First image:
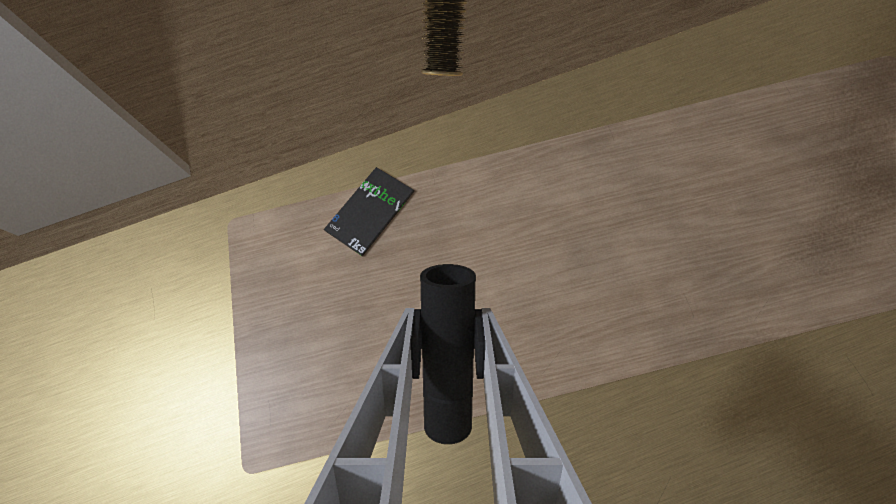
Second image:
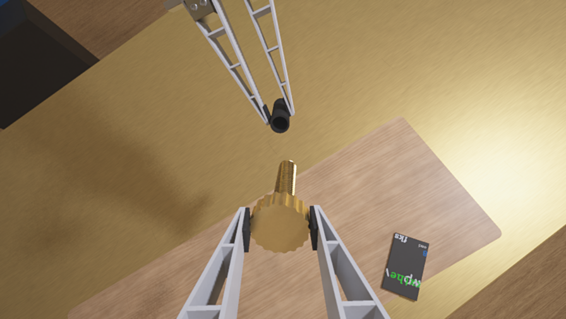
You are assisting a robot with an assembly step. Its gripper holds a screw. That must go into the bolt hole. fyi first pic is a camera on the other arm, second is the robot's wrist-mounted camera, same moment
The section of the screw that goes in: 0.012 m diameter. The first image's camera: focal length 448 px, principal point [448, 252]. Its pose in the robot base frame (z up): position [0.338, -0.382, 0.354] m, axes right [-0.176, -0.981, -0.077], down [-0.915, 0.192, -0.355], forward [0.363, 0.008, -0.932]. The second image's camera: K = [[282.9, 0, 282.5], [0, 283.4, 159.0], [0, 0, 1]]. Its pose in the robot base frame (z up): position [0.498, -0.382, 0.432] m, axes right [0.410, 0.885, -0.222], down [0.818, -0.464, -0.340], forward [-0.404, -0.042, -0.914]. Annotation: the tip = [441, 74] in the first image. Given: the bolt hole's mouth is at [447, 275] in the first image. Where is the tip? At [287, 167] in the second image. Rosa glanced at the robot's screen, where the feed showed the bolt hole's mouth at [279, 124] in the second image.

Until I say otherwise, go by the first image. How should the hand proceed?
Tilt the screw's rear end 3° left, pivoting on its tip. Move the screw 1.6 mm right and 13.7 mm closer to the camera. Then push it straight in.
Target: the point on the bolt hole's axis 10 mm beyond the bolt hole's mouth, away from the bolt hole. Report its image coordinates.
[447, 243]
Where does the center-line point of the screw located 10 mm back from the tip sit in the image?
[443, 34]
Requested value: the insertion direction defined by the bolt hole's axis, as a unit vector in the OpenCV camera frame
[0.00, 0.93, 0.38]
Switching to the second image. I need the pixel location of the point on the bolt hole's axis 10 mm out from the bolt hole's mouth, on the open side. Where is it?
[279, 128]
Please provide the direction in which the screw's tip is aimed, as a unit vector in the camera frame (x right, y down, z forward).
[0.08, -0.43, 0.90]
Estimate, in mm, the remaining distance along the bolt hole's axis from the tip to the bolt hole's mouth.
54.4 mm
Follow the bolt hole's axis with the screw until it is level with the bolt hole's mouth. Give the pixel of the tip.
[287, 137]
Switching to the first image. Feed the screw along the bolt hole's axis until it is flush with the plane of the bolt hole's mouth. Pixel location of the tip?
[442, 257]
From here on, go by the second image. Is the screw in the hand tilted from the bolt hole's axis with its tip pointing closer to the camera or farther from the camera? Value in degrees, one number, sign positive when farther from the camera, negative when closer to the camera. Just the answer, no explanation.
0
